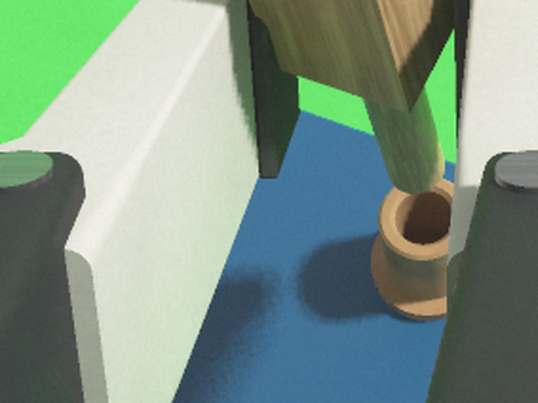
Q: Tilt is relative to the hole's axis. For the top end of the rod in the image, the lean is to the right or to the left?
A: left
